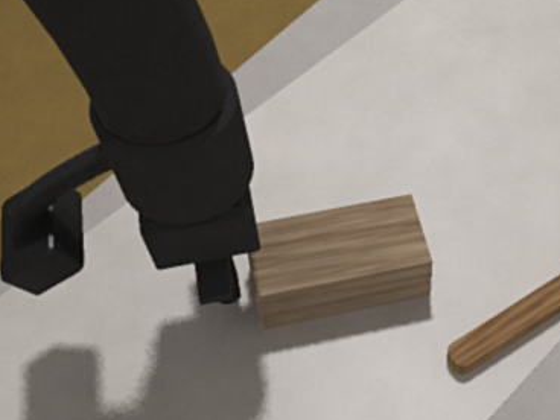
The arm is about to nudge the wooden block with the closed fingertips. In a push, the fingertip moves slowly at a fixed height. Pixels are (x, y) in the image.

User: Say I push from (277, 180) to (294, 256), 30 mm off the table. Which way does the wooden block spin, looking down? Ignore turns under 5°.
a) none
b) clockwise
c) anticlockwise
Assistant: c
